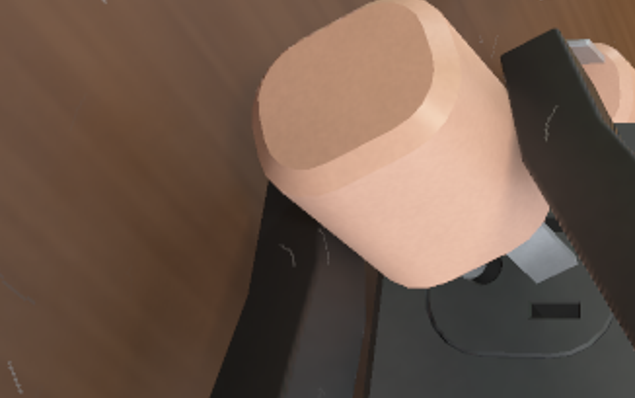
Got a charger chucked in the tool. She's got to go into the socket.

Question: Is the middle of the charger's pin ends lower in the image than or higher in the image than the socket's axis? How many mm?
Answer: lower, 0.6 mm
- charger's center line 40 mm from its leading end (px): (378, 118)
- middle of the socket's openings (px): (521, 265)
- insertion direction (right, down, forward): [0.37, 0.57, 0.74]
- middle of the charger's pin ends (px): (509, 245)
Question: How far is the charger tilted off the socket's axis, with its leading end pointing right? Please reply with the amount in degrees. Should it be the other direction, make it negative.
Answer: 7
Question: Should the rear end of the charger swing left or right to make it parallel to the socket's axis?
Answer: right
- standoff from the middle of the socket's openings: 9.0 mm
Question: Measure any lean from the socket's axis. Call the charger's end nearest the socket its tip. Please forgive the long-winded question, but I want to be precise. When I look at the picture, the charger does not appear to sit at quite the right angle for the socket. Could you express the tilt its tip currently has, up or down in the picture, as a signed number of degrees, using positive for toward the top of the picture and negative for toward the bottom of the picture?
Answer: -2°
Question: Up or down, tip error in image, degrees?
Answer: Down 2°
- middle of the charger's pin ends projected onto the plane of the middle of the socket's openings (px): (526, 268)
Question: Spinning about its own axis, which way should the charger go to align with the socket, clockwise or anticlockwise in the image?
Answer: It should go clockwise.
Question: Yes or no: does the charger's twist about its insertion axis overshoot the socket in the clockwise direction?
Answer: No
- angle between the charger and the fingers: 67 degrees
